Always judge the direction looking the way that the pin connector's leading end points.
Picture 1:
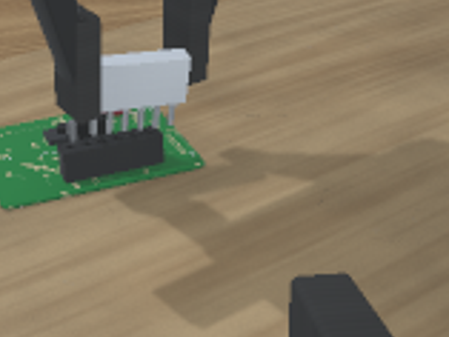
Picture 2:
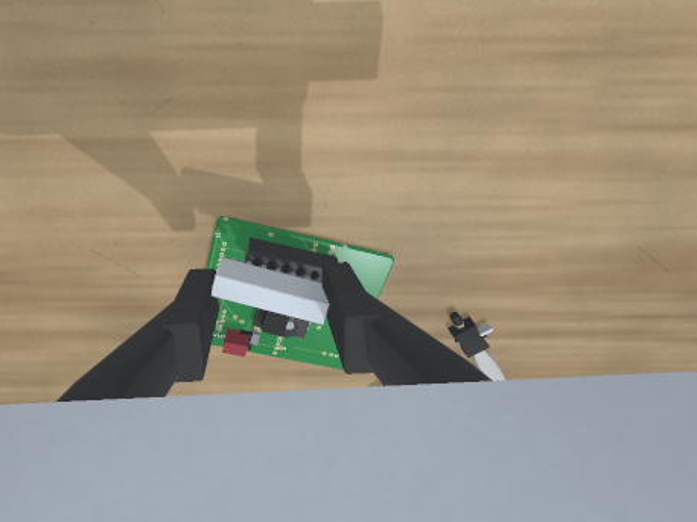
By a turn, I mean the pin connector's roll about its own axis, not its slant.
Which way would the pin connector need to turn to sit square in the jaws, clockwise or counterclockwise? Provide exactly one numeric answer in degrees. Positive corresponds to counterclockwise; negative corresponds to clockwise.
17.6
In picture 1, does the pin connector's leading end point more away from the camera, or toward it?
away
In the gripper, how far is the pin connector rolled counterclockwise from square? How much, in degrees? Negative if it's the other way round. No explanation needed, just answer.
-17.6
